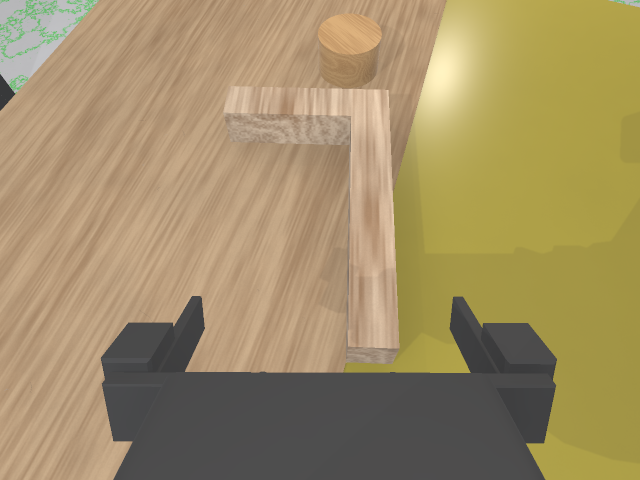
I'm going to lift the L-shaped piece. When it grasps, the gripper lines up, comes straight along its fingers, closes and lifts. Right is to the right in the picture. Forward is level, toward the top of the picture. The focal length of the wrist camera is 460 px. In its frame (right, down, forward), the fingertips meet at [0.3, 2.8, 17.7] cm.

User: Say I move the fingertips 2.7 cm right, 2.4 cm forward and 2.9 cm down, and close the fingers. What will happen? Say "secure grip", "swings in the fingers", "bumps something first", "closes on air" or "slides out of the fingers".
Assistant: closes on air
